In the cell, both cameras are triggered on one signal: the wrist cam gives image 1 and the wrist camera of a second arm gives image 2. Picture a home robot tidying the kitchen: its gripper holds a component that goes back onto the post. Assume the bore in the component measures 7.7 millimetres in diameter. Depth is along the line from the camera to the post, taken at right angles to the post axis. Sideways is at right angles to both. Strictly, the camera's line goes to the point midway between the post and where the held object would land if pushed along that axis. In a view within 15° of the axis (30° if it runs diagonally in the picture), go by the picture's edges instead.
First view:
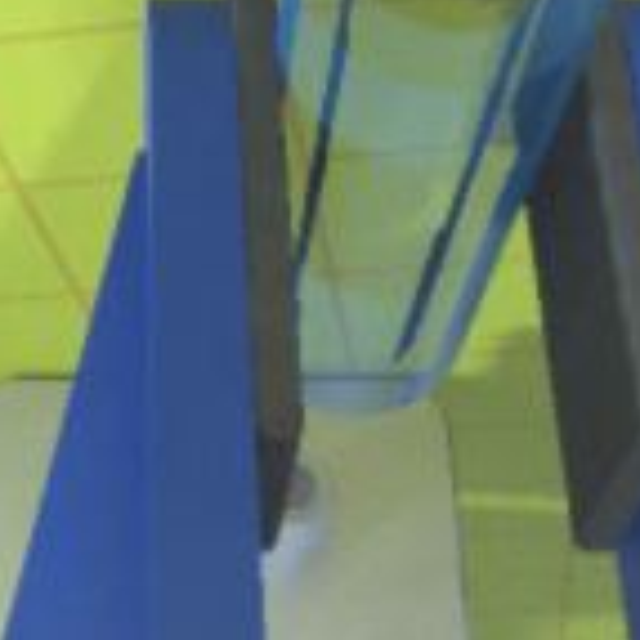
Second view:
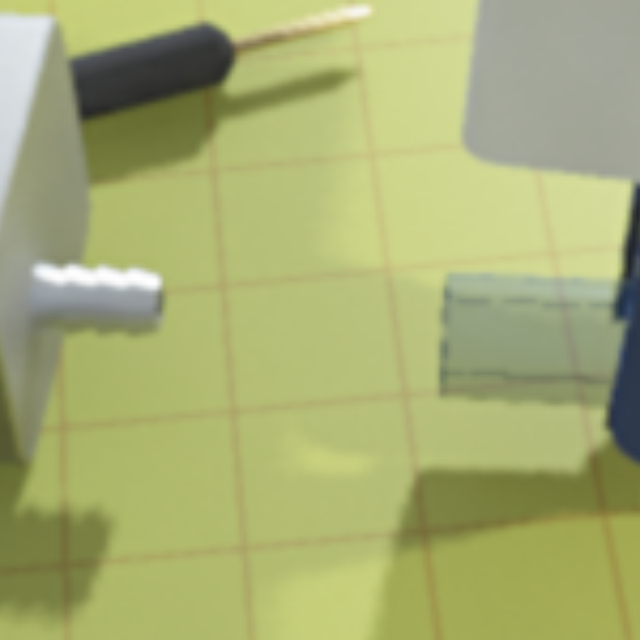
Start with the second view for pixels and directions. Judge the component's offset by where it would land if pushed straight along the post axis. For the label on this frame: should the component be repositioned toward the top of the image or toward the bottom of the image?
Top
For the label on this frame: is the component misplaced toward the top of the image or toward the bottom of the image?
Bottom
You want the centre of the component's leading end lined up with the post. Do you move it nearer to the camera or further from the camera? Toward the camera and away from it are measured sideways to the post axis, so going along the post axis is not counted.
nearer
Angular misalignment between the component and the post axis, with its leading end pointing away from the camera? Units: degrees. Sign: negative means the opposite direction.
-1
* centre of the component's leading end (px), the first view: (352, 311)
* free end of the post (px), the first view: (292, 485)
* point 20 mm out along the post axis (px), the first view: (323, 391)
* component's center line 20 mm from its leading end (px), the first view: (397, 148)
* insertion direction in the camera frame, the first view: [0.00, 0.44, 0.90]
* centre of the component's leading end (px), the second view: (443, 335)
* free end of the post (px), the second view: (160, 304)
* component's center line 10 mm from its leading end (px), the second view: (542, 340)
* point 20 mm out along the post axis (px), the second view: (352, 315)
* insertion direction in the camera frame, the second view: [-0.98, -0.06, 0.16]
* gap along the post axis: 29.3 mm
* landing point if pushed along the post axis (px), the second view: (160, 319)
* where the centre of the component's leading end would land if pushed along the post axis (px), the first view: (301, 464)
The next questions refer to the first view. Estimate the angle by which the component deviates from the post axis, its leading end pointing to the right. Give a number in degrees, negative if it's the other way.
1
